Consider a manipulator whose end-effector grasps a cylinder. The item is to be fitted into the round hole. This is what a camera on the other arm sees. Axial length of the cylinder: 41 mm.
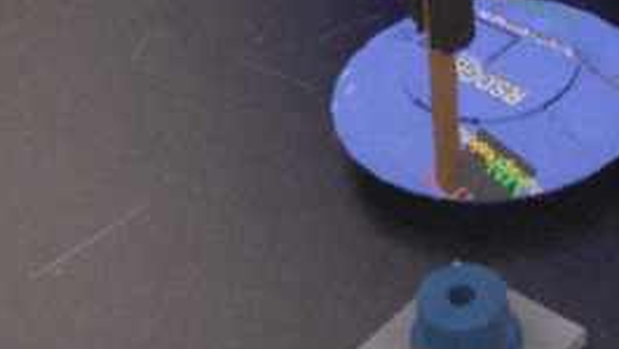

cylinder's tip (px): (449, 191)
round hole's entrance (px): (461, 294)
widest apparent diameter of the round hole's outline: 29 px
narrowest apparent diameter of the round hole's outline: 21 px
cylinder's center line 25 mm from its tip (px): (442, 68)
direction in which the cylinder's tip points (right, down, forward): [0.04, 0.80, 0.60]
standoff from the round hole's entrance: 25.4 mm
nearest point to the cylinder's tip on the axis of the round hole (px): (448, 187)
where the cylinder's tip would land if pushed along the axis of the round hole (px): (462, 299)
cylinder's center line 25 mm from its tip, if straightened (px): (435, 72)
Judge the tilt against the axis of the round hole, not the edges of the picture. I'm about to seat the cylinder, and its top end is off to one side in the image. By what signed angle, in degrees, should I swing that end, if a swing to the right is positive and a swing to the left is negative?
-3°
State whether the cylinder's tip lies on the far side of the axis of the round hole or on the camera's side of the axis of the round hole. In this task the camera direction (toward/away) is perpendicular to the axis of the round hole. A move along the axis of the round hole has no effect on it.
camera's side
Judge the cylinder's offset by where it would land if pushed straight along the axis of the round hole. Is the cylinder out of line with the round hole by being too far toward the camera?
Yes
